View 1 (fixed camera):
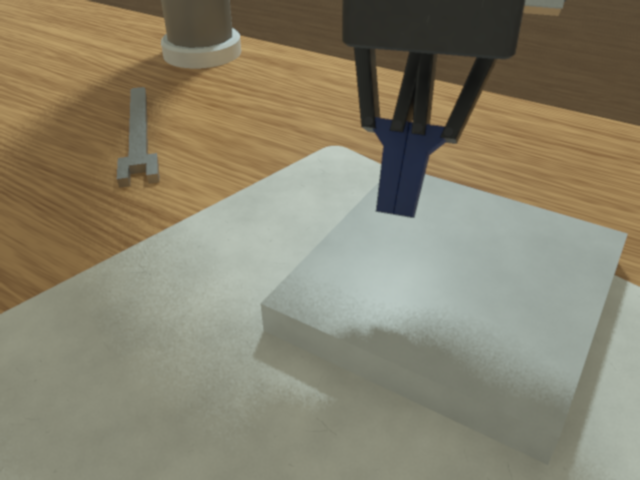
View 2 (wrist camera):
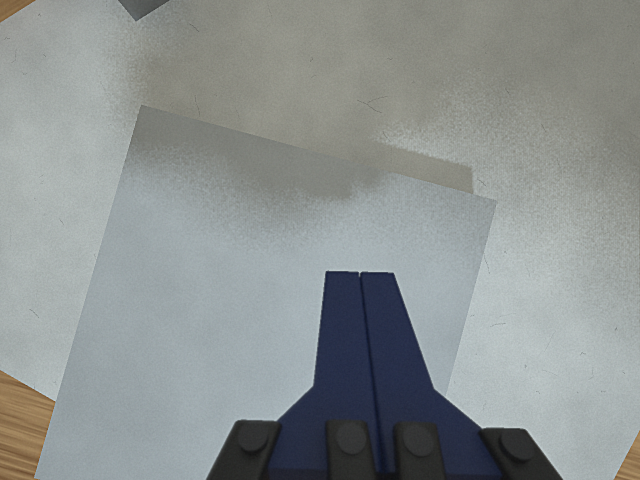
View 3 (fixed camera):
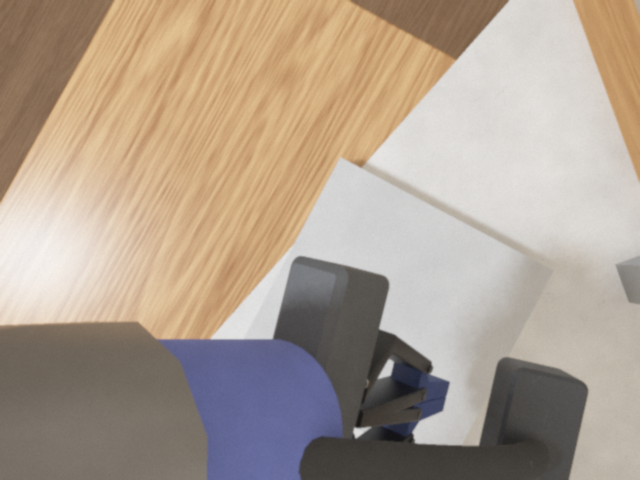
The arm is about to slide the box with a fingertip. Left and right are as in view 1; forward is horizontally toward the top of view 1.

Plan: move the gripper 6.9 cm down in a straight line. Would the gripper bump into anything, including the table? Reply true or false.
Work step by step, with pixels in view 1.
Path of the gripper's tip: [395, 214] to [387, 308]
Height above the table: 7.3 cm to 0.3 cm
After 4.6 cm, a finger hits the box at [393, 277].
Answer: true
